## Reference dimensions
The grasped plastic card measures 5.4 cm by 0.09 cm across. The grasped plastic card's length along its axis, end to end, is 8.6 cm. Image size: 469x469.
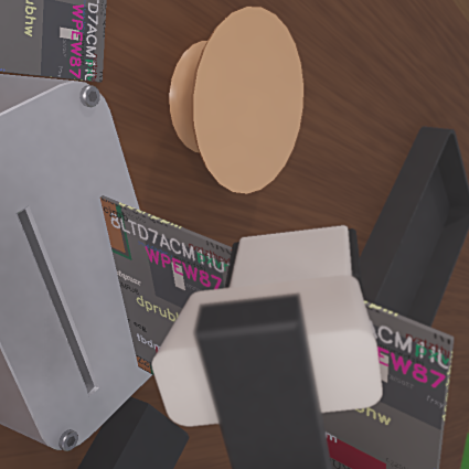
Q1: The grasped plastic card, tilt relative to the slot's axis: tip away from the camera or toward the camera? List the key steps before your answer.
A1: If it were straight, the grasped plastic card would be seen about 47° from end-on
It's seen about 51° from end-on
Its back end leans 51 - 47 = 4° away from the camera, so its tip points toward the camera
=> toward
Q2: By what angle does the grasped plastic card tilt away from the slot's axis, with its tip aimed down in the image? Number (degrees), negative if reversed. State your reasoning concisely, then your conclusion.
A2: Tip at (121, 288)
50 mm back along its center line: (287, 367)
If it were straight, that would be at (292, 336)
The difference has a component of 31.3 px down in the image
At about 4.79 px/mm, that's 31.3 / 4.79 = 6.5 mm
Its back end leans asin(6.5 / 50) = 7° that way, so its tip points up in the image
=> -7
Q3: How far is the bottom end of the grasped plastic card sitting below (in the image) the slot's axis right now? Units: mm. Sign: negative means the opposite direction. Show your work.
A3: Tip at (121, 288), slot at (61, 308)
Gap along the axis ≈ 12.6 mm
Pushed straight in, it lands at (85, 277)
Its miss has a component of 36.0 px up in the image
Scale that way ≈ 4.09 px/mm
Offset = 36.0 / 4.09 = 8.8 mm
=> -8.8
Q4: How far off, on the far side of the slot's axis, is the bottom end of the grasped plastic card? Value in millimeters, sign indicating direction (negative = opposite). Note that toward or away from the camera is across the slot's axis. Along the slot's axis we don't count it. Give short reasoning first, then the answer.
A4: Tip at (121, 288), slot at (61, 308)
Gap along the axis ≈ 12.6 mm
Pushed straight in, it lands at (85, 277)
Its miss has a component of 12.5 px away from the camera
Scale that way ≈ 3.0 px/mm
Offset = 12.5 / 3.0 = 4.2 mm
=> 4.2
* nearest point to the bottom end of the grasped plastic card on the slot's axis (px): (97, 319)
